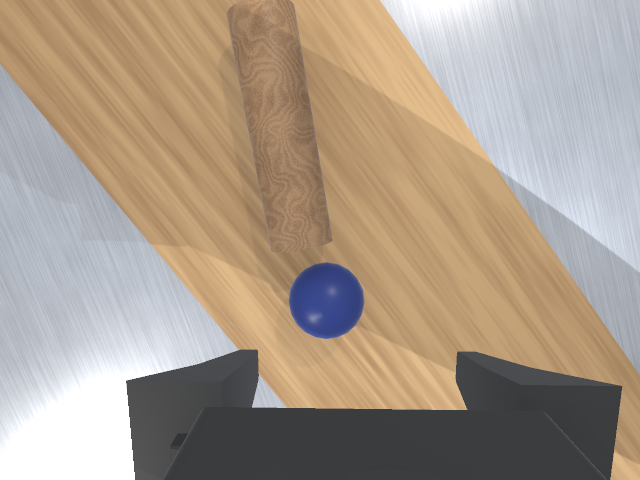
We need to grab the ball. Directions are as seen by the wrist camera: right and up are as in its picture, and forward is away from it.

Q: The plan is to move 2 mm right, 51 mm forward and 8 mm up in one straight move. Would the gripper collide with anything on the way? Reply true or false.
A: false

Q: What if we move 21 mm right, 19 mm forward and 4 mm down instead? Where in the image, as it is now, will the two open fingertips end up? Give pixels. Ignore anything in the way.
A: [310, 359] and [487, 361]

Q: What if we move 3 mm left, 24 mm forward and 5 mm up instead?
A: [259, 335] and [430, 336]
